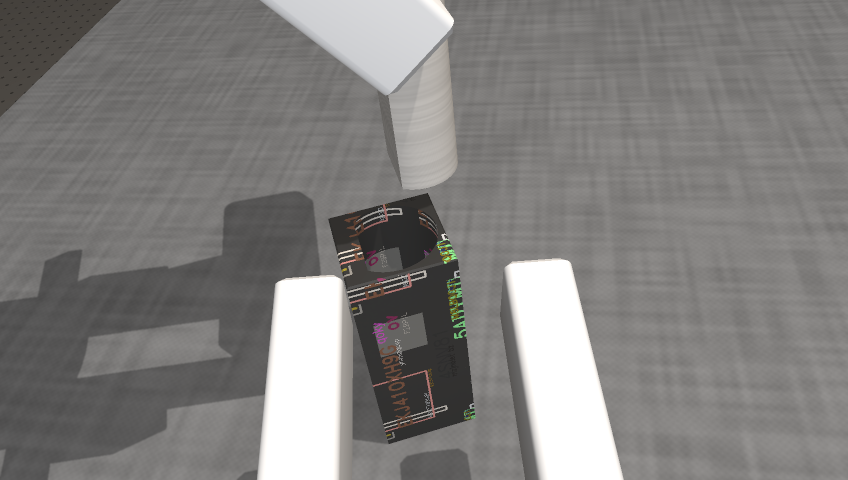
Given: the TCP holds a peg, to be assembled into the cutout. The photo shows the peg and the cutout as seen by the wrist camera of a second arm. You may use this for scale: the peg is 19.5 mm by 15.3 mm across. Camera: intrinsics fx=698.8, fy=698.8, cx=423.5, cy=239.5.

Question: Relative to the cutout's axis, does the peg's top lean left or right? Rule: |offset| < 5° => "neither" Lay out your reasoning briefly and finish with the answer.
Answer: Leading end at (417, 166)
20 mm back along its center line: (407, 92)
If it were straight, that would be at (406, 93)
The difference has a component of 1.3 px right
At about 4.55 px/mm, that's 1.3 / 4.55 = 0.3 mm
Its top leans asin(0.3 / 20) = 1° that way, so its leading end points left
Answer: neither

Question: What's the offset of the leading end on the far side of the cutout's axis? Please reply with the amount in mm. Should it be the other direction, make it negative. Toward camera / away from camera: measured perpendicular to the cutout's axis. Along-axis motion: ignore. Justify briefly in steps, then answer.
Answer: Leading end at (417, 166), cutout at (389, 237)
Gap along the axis ≈ 6.2 mm
Pushed straight in, it lands at (420, 186)
Its miss has a component of 45.2 px away from the camera
Scale that way ≈ 2.72 px/mm
Offset = 45.2 / 2.72 = 16.6 mm
Answer: +16.6

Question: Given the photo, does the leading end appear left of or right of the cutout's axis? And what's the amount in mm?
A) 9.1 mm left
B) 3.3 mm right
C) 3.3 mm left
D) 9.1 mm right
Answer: D
